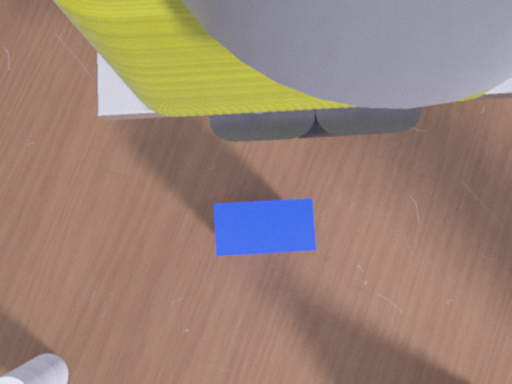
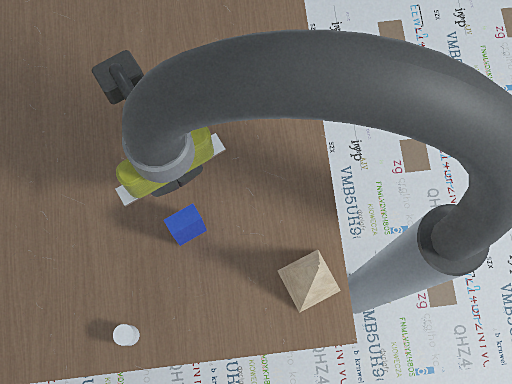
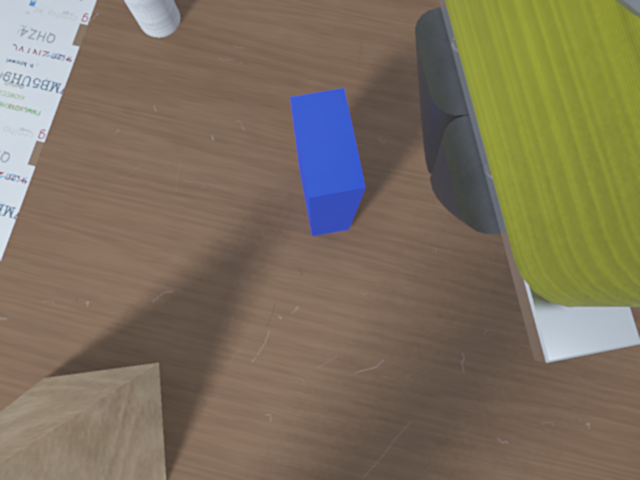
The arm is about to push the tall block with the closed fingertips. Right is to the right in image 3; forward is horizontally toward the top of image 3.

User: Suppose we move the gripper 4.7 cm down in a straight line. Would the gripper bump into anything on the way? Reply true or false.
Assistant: false
